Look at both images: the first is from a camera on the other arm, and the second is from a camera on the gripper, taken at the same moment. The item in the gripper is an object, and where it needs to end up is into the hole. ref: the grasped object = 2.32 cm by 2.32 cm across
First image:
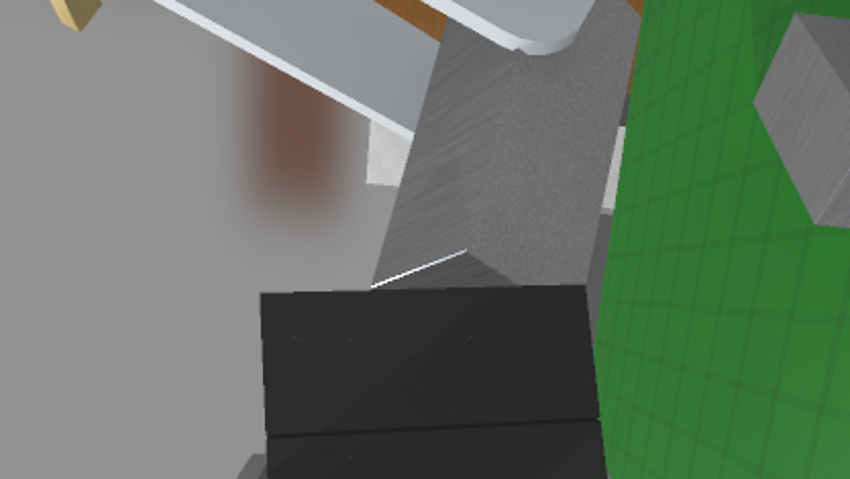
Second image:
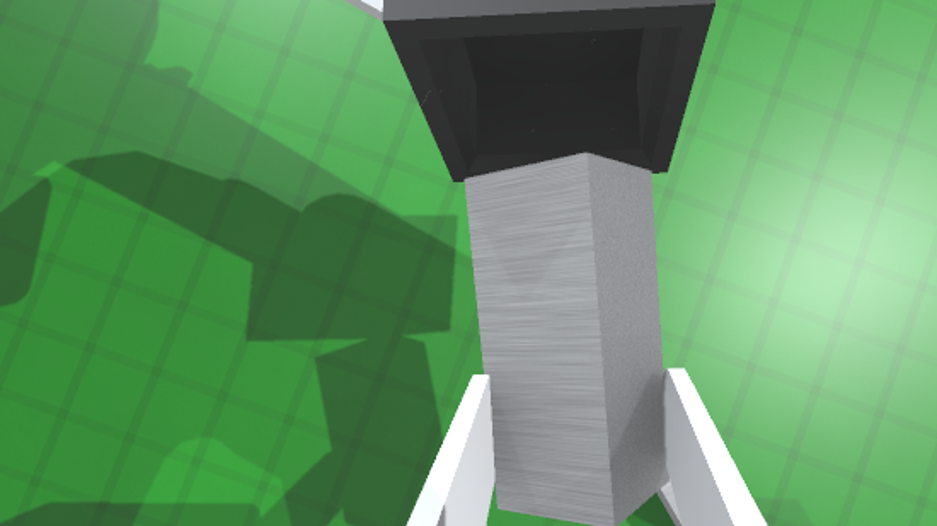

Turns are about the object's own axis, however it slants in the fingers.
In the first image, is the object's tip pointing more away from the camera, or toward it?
Toward

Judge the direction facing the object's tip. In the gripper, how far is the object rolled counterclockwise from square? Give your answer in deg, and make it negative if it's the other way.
-30.5

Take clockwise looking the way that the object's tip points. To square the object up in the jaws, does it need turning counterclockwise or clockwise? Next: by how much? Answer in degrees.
30.5° clockwise

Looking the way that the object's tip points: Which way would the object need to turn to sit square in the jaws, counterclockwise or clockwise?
Clockwise
